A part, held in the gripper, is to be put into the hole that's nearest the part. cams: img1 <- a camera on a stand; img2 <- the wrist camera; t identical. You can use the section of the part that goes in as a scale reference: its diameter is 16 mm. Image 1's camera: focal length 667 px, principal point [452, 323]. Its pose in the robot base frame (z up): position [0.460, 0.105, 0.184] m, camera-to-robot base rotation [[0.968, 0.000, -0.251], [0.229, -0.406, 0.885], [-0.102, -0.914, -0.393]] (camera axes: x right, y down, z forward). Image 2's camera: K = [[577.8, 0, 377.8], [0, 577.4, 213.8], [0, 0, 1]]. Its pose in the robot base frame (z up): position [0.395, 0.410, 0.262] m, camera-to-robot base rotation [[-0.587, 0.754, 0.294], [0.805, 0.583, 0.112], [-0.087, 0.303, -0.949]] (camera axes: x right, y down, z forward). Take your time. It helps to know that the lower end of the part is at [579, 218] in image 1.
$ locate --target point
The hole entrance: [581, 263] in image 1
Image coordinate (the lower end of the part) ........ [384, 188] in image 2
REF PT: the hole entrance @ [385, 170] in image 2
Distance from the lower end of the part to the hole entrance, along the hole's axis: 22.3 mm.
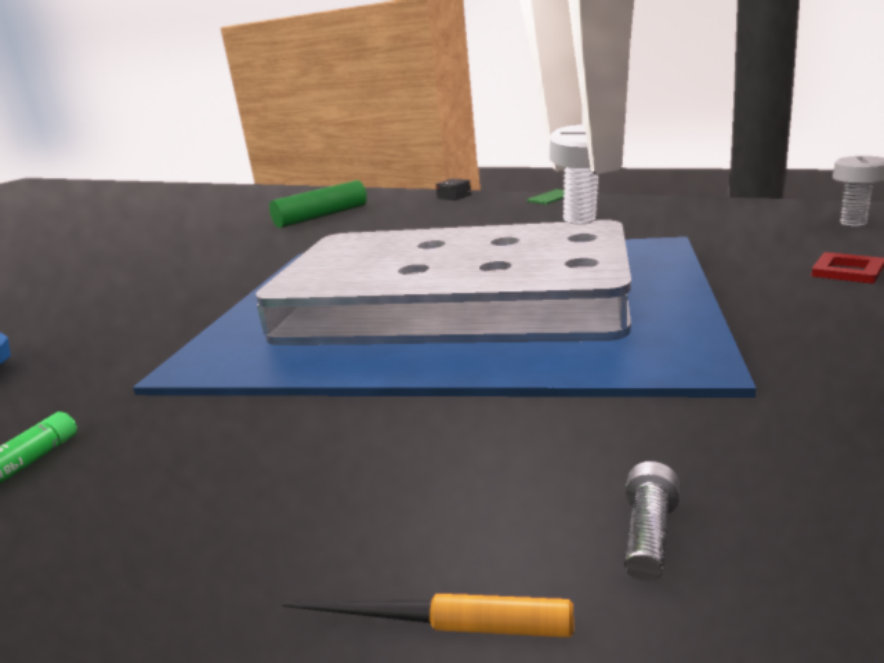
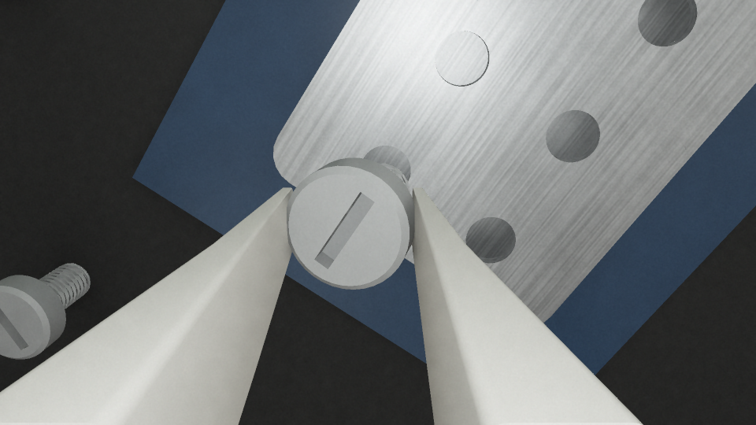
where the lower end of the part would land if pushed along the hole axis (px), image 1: [580, 262]
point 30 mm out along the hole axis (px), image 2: [377, 194]
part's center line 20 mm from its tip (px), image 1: [581, 179]
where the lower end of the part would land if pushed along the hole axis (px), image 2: [389, 171]
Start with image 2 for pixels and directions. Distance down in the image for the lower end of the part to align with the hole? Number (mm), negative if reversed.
-0.2
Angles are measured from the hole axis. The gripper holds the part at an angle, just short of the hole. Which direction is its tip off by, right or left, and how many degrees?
Right, 9 degrees
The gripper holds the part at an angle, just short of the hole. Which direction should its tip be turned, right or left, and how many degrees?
Left, 9 degrees
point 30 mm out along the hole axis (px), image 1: [580, 203]
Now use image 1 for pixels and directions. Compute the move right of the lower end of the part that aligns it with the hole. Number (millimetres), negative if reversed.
0.5
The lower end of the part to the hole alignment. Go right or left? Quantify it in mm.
0.5 mm right
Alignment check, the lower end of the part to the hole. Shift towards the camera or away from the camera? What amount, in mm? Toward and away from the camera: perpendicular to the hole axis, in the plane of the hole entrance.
1.2 mm towards
